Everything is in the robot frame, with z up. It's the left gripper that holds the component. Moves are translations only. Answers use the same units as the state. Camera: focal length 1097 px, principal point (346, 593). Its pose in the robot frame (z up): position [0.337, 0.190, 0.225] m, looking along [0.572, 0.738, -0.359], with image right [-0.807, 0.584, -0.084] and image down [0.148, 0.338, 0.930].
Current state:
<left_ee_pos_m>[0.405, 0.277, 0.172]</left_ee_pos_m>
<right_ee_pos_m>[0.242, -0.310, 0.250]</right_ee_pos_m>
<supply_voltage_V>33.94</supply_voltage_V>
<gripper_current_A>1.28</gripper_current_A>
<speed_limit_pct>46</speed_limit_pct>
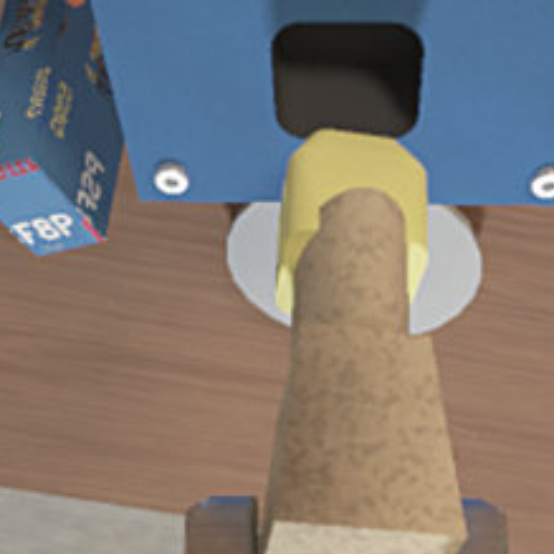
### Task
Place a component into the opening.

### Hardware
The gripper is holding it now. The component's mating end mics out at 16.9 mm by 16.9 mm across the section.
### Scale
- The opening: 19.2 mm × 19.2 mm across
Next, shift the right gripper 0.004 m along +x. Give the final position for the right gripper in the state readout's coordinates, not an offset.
[0.246, -0.310, 0.250]

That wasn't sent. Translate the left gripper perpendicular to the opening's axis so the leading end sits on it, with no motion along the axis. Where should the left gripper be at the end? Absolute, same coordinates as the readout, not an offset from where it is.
[0.404, 0.275, 0.172]
